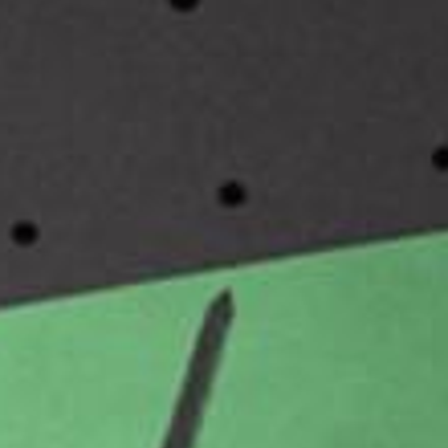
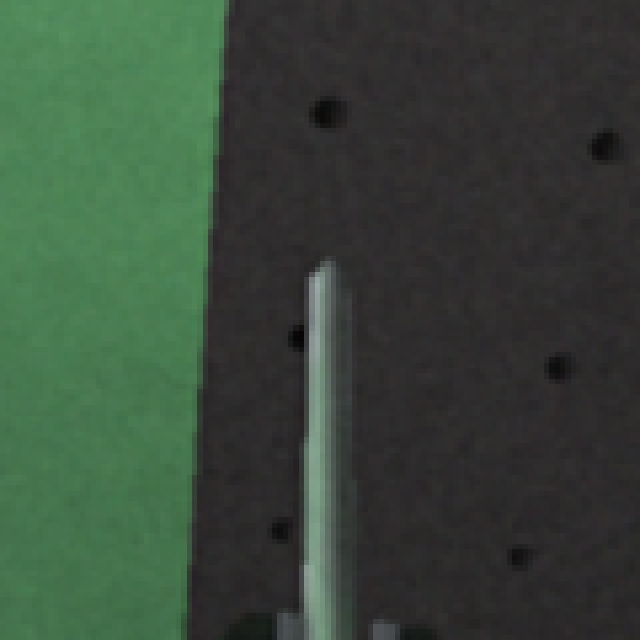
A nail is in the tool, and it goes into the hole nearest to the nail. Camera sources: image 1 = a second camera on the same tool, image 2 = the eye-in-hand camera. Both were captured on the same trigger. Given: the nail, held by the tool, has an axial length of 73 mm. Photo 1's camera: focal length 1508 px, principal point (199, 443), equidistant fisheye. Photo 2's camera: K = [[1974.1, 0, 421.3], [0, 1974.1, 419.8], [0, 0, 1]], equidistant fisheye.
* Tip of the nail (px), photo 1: (228, 288)
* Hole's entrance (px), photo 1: (232, 194)
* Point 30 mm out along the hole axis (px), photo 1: (230, 315)
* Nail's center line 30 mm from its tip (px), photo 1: (182, 436)
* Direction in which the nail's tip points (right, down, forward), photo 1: [0.18, -0.60, 0.78]
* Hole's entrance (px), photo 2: (329, 114)
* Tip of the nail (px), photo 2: (331, 259)
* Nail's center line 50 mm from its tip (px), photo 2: (330, 562)
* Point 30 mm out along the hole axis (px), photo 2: (308, 273)
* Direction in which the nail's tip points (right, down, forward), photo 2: [-0.04, -0.51, 0.86]
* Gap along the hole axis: 27.1 mm
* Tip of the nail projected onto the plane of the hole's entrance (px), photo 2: (347, 117)
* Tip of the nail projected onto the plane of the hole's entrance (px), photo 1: (230, 182)

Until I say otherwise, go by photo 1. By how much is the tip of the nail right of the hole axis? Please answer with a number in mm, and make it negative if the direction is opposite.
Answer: -0.3

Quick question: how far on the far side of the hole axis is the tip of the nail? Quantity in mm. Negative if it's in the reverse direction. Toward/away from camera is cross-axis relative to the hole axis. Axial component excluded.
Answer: -1.9

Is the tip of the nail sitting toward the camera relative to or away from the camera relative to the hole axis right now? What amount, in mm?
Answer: Toward, 1.9 mm

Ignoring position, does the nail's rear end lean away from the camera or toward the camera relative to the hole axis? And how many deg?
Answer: Toward, 1°

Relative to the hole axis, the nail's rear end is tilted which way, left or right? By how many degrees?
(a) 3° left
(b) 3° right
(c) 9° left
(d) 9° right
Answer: c

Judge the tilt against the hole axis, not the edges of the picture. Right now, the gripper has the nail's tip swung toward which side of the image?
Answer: Right
